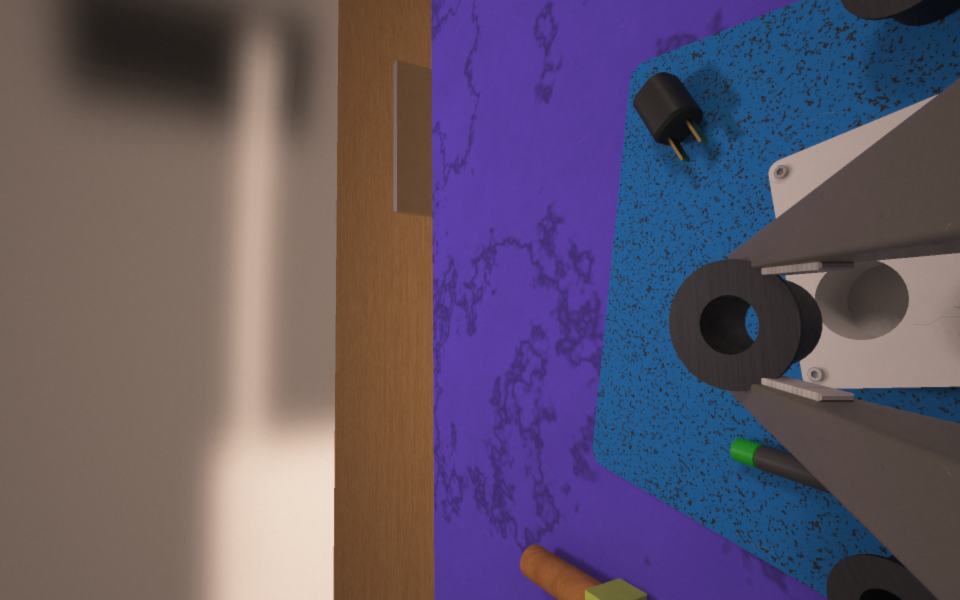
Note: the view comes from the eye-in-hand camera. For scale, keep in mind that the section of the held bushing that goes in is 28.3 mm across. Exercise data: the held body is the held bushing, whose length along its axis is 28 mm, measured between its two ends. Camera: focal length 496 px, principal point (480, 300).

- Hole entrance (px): (858, 299)
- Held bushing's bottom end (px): (772, 322)
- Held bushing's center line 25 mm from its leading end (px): (732, 324)
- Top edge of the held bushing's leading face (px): (773, 278)
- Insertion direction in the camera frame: [0.87, 0.02, 0.49]
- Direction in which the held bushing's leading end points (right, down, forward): [0.81, 0.00, 0.58]
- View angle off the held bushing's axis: 24°
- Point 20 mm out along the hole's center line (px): (828, 297)
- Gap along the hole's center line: 42.9 mm
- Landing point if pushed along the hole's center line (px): (841, 322)
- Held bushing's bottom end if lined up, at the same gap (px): (790, 295)
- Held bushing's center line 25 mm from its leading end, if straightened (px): (723, 322)
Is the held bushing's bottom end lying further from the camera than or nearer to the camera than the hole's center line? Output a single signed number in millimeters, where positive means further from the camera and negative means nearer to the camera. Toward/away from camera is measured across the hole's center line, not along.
+5.3
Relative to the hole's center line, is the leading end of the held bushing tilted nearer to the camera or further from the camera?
Further
